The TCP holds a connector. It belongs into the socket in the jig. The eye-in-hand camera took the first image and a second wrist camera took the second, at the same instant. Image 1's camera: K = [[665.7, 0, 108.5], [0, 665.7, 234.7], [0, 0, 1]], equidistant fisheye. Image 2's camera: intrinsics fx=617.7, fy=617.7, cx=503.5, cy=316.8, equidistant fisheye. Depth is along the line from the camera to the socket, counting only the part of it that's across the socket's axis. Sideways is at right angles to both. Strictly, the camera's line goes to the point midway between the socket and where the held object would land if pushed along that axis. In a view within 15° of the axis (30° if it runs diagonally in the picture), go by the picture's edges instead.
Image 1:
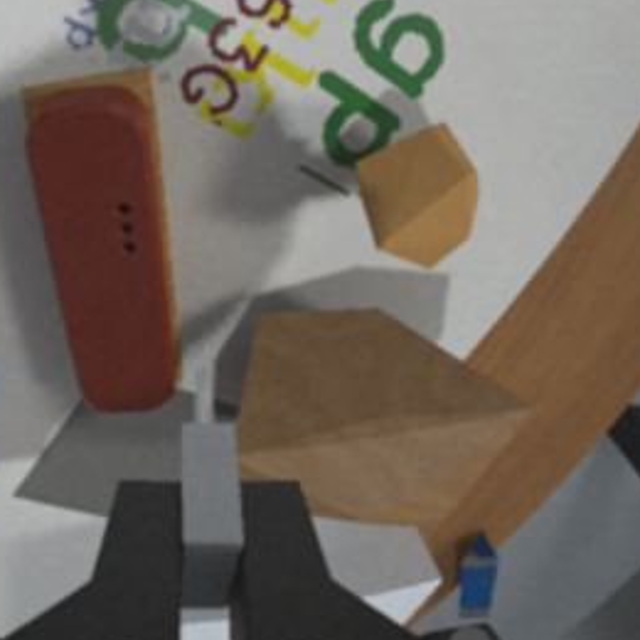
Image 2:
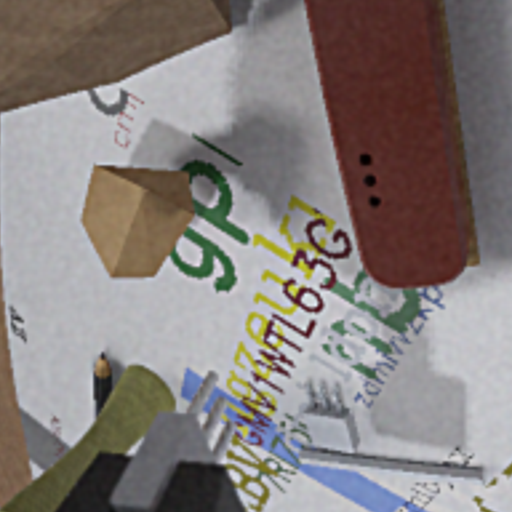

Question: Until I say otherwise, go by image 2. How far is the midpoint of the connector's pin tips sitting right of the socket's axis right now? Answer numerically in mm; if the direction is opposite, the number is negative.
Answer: -5.1
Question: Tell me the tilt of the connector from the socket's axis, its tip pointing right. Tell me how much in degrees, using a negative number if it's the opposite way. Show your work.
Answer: Tip at [222, 401]
10 mm back along its center line: [199, 446]
If it were straight, that would be at [199, 446]
The difference has a component of 0.0 px left
At about 6.83 px/mm, that's 0.0 / 6.83 = 0.0 mm
Its back end leans asin(0.0 / 10) = 0° that way
Answer: 0
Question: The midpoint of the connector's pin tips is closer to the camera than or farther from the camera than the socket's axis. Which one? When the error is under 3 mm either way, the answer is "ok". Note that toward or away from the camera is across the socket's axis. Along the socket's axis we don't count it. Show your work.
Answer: Image 2: tip at [222, 401], socket at [370, 181]
Image 1: tip at [201, 399], socket at [126, 229]
Let g be the gap along the axis, d the offset away from image 2's camera, and s the offset to the right in image 2
s ≈ -5.1 mm
In image 2 it looks 40.3 mm out along the axis: 0.42 g + 0.91 d + 0.04 s = 40.3
In image 1 it looks 22.2 mm out along the axis: 0.53 g - 0.74 d - 0.41 s = 22.2
Solving: g = 60.9 mm, d = 16.4 mm
Answer: Farther
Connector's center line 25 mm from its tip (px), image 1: [206, 558]
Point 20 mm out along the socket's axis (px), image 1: [121, 283]
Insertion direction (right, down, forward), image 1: [0.07, -0.54, 0.84]
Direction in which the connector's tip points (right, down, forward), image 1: [0.07, -0.54, 0.84]
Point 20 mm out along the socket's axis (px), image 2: [349, 219]
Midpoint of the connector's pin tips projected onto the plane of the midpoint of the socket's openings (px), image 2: [319, 225]
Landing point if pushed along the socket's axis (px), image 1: [188, 186]
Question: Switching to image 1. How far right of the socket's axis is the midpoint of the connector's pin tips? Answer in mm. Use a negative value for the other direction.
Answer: +13.3
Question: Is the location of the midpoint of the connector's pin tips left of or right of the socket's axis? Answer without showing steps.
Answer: Right
